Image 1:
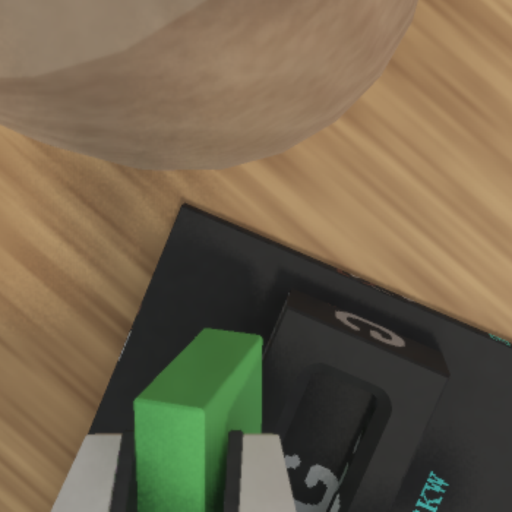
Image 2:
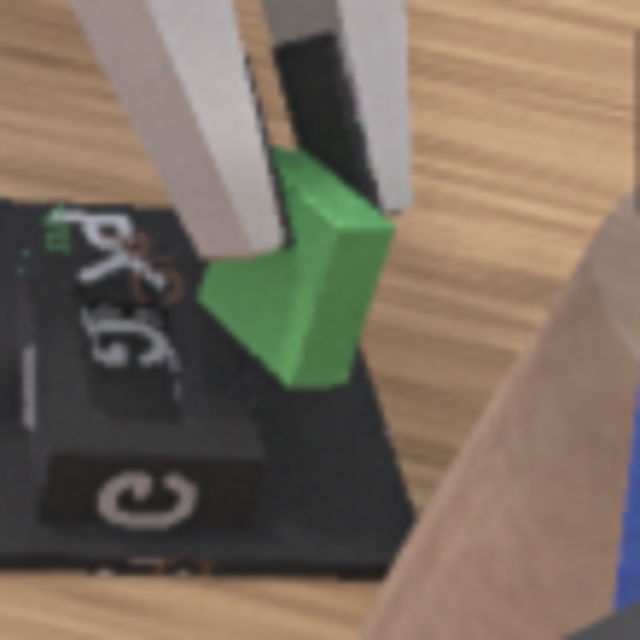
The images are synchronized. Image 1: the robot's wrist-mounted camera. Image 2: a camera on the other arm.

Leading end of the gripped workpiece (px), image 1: (233, 402)
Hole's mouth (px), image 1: (316, 458)
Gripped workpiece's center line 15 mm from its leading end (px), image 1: (190, 460)
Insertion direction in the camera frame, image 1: [0.07, -0.07, 1.00]
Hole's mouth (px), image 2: (139, 348)
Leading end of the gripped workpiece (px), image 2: (269, 342)
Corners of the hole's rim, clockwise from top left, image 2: (87, 287), (169, 291), (195, 412), (107, 409)
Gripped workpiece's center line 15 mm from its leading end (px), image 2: (304, 232)
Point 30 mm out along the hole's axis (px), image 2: (176, 148)
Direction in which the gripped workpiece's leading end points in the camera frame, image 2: [-0.25, 0.92, 0.31]
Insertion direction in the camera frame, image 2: [-0.13, 0.85, 0.50]
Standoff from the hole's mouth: 6.0 mm
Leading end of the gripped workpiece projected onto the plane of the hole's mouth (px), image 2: (261, 380)
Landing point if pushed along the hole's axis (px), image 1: (238, 387)

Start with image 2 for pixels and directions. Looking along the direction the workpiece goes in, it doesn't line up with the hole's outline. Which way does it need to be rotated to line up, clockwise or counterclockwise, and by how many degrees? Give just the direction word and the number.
clockwise 21

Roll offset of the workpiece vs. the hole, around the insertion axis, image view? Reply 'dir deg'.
ccw 21

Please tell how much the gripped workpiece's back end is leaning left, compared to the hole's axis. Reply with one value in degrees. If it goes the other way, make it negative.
-5

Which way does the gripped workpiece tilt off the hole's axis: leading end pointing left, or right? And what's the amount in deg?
5° left

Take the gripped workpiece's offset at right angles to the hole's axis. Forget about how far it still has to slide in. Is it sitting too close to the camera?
Yes

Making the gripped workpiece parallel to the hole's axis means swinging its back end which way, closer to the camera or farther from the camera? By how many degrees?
13° closer

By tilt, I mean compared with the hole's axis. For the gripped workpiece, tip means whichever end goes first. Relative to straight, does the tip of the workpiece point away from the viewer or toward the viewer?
toward
